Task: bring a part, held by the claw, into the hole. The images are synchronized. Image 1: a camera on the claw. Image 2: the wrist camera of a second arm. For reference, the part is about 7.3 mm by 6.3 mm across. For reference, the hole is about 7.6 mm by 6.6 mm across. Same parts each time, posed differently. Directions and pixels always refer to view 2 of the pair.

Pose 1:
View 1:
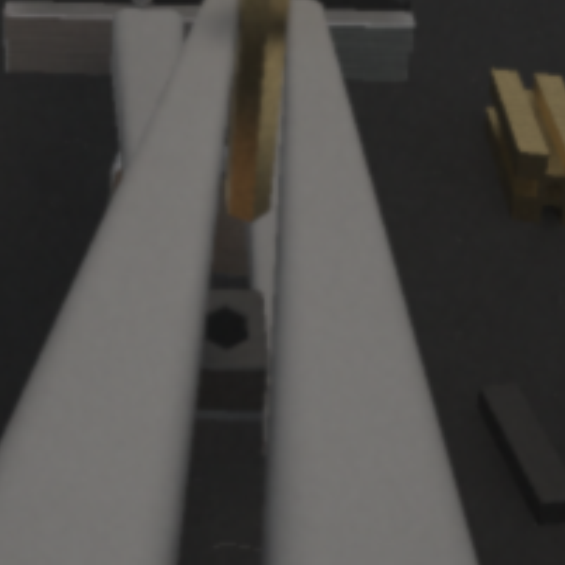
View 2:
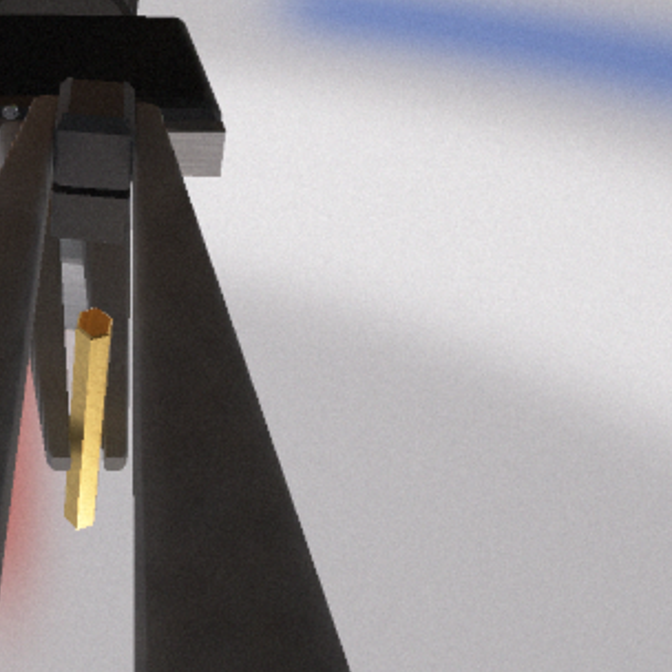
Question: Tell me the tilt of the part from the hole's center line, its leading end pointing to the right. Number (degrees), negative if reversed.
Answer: 0
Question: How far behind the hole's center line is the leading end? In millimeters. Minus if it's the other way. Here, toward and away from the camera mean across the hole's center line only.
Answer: -1.6
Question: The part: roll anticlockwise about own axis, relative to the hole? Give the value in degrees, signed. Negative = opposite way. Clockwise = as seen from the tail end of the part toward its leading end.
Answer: 8

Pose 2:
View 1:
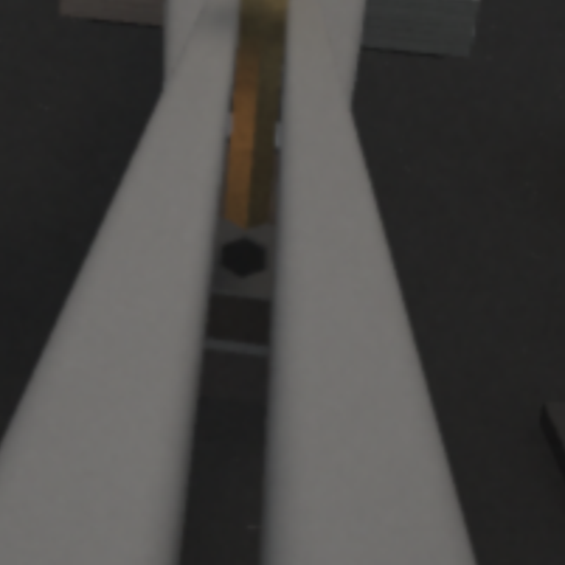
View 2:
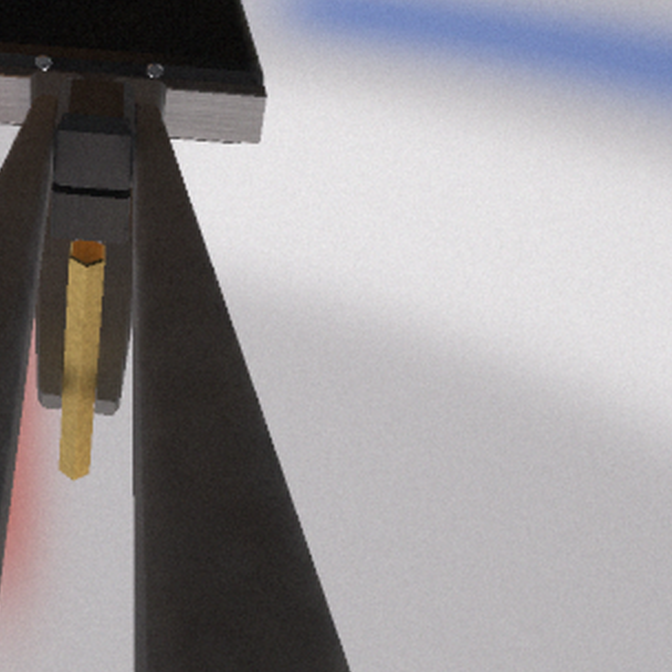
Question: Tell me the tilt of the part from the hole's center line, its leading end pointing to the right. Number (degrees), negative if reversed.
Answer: 0
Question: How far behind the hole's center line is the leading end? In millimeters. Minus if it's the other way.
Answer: 0.0
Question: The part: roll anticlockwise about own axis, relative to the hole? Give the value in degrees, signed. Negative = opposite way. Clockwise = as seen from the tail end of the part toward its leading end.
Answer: 0

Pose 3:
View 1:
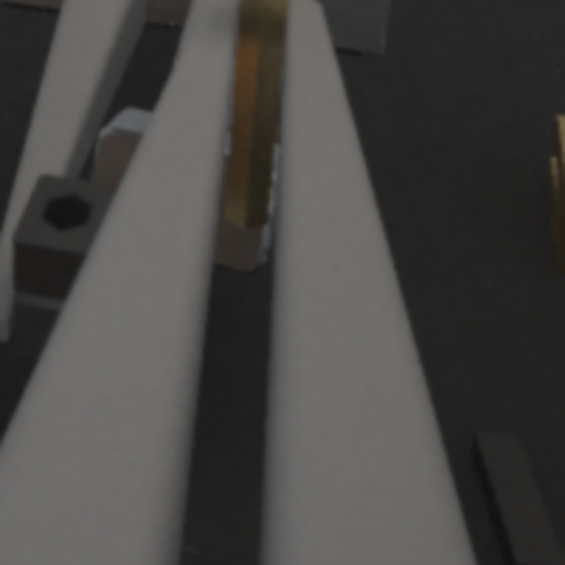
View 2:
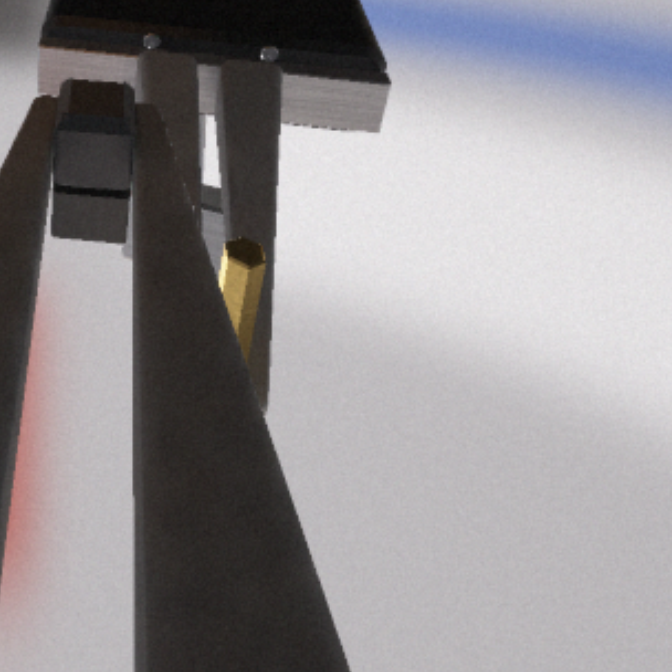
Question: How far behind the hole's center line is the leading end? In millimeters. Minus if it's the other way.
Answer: -0.9
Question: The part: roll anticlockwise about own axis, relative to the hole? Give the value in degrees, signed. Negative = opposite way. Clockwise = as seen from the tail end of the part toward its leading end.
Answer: -1

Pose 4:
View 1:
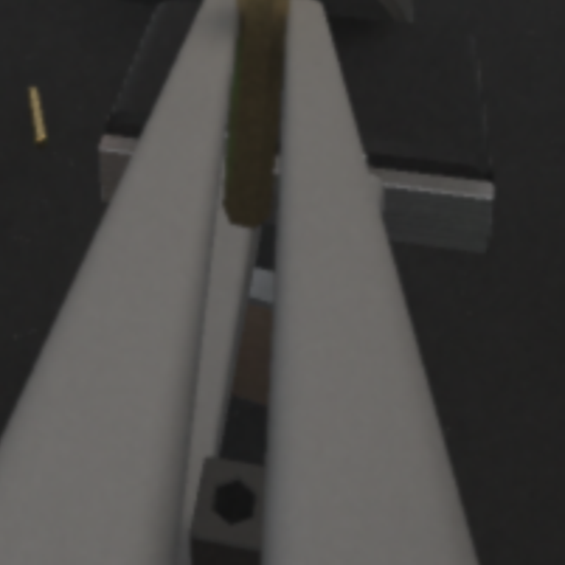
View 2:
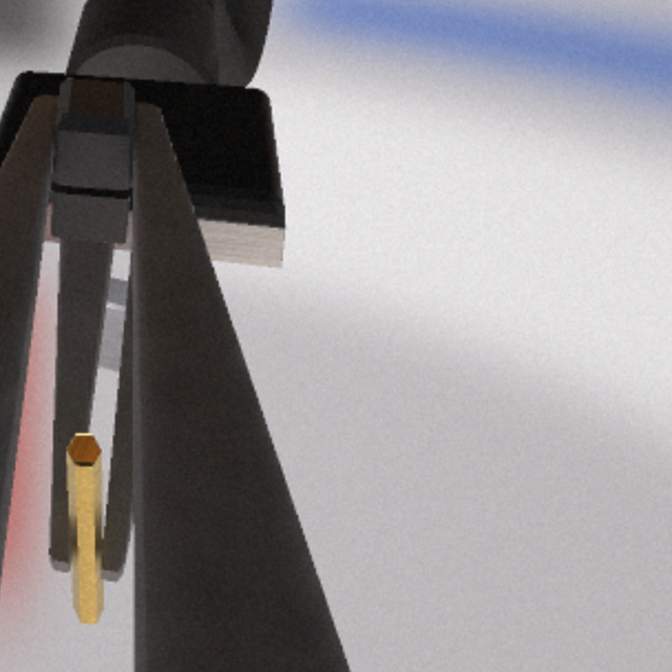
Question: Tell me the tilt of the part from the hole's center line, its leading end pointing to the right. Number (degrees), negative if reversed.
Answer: -4
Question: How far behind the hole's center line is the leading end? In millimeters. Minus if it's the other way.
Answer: 0.0

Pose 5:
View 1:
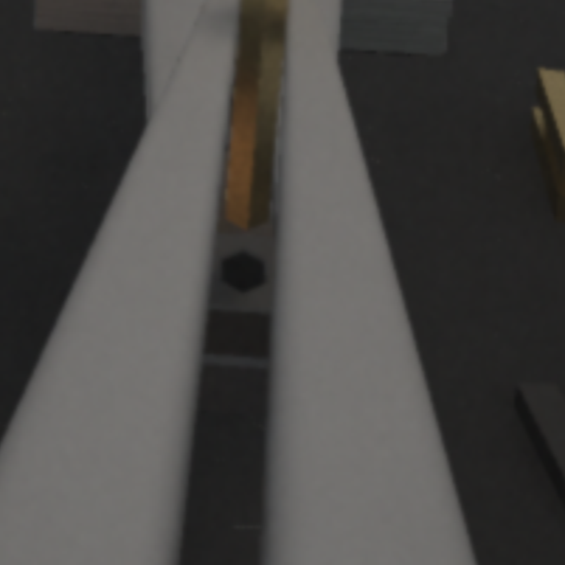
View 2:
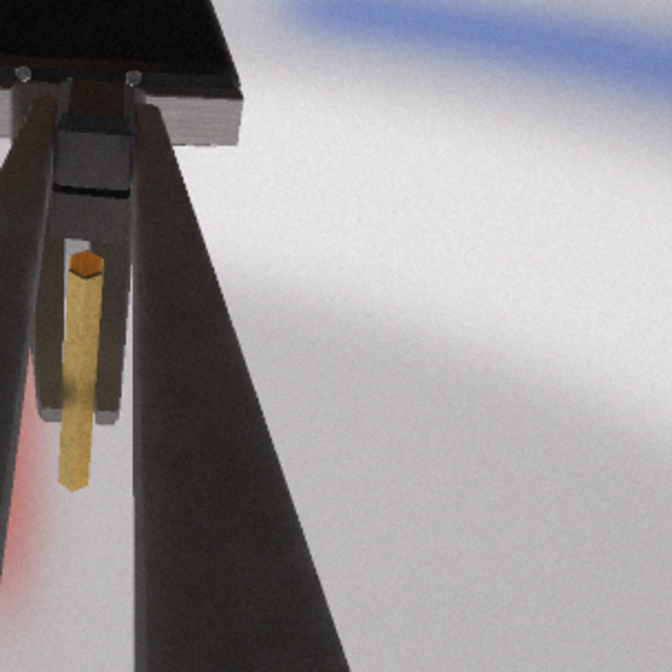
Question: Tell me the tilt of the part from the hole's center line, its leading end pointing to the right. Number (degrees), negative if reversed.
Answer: 0
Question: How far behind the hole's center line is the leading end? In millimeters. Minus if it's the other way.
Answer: 0.1
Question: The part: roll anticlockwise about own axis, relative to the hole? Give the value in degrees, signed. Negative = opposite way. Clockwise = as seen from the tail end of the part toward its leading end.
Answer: 0
